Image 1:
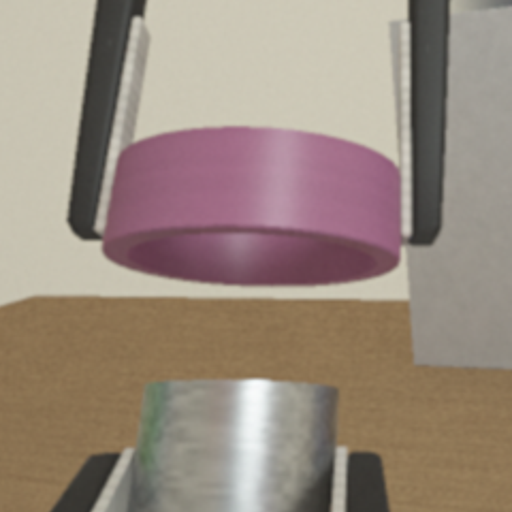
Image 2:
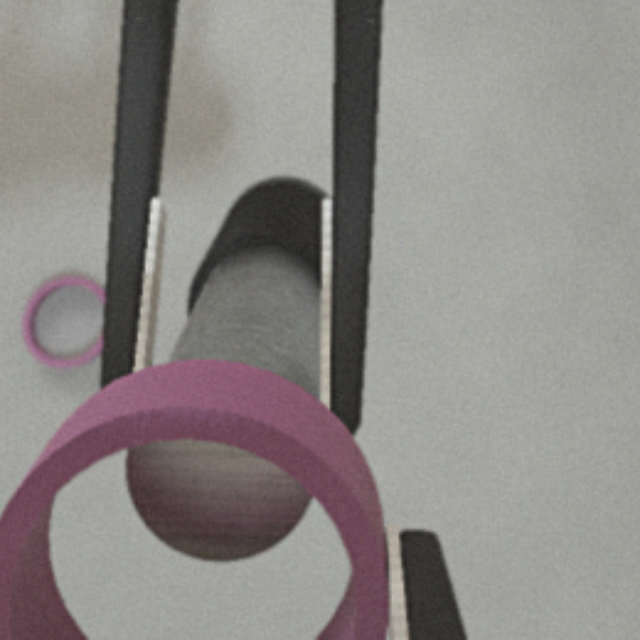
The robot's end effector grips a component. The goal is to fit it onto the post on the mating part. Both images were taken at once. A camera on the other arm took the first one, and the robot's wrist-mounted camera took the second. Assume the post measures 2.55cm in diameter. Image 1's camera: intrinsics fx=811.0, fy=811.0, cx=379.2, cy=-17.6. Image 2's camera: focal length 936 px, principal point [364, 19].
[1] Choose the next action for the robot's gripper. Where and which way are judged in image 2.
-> It's lined up and straight, so push it straight on.

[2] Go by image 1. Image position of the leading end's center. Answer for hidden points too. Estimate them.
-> [253, 262]

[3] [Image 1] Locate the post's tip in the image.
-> [243, 387]

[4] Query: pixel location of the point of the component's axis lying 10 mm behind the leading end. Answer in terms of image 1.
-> [259, 192]

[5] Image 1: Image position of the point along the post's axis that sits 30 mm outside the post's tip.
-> [261, 166]

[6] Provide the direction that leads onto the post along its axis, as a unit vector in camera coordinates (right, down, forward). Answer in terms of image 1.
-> [-0.01, 0.87, -0.50]

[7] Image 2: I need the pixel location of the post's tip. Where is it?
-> [221, 467]

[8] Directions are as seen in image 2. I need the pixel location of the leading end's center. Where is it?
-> [202, 537]

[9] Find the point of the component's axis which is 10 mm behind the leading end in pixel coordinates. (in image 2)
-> [188, 593]

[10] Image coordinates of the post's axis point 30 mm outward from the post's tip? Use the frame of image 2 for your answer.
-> [181, 618]

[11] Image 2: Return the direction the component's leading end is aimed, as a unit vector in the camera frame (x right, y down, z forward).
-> [-0.02, -0.03, 1.00]

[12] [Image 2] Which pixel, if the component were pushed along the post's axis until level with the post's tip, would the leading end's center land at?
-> [221, 467]

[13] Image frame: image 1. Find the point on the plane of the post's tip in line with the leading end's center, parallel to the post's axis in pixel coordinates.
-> [243, 387]
